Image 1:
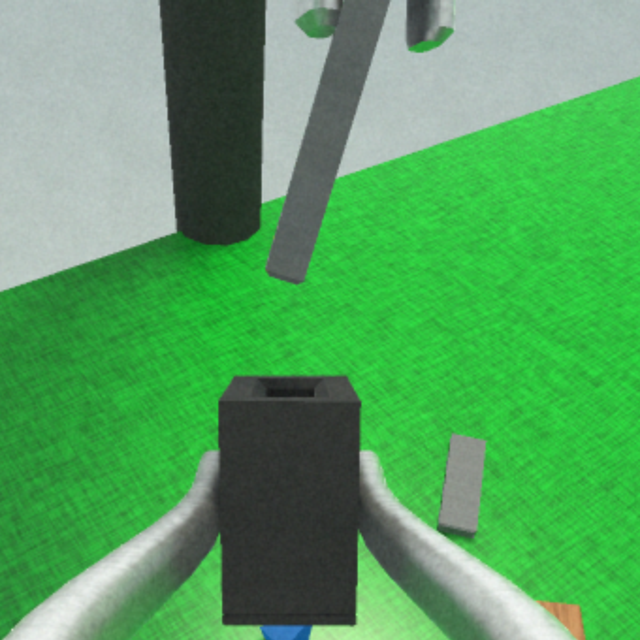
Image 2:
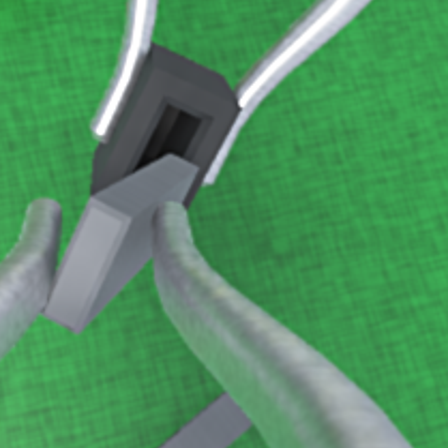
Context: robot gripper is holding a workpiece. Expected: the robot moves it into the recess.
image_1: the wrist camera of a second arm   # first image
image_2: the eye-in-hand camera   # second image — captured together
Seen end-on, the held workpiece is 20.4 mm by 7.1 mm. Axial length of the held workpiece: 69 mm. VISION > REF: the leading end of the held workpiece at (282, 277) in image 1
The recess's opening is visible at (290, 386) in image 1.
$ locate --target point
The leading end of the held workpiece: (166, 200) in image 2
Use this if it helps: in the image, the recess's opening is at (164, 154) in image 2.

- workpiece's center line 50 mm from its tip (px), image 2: (113, 243)
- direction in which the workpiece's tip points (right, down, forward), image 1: [-0.30, 0.92, 0.27]
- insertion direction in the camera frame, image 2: [0.03, -0.33, 0.94]
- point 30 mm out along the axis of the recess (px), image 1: (290, 221)
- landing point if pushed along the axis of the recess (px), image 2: (161, 172)
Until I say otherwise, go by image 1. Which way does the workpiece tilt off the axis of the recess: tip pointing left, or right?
left
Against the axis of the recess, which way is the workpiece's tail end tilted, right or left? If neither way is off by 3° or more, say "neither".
right
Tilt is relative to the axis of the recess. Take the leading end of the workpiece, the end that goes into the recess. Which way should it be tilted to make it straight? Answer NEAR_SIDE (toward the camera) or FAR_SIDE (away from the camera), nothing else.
NEAR_SIDE
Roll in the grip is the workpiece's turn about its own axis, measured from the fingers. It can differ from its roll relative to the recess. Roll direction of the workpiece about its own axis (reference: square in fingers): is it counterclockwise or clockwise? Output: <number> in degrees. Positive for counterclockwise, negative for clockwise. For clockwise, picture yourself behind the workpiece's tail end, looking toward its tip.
-23.1
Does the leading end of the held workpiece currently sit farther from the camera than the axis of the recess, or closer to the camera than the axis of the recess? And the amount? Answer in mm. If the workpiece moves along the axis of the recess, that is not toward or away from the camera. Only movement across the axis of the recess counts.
farther, 5 mm
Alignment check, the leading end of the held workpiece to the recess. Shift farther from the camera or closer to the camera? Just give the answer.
closer
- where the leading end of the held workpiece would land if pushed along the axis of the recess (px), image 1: (282, 383)
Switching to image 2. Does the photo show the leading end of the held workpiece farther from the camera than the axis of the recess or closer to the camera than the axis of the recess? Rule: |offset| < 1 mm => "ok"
farther
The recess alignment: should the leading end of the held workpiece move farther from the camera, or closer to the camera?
closer
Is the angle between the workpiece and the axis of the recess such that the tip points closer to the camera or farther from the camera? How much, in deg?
farther, 13.3°
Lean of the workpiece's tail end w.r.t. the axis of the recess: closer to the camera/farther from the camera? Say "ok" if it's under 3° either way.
closer
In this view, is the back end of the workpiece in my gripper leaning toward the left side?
Yes
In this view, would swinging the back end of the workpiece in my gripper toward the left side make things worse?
Yes
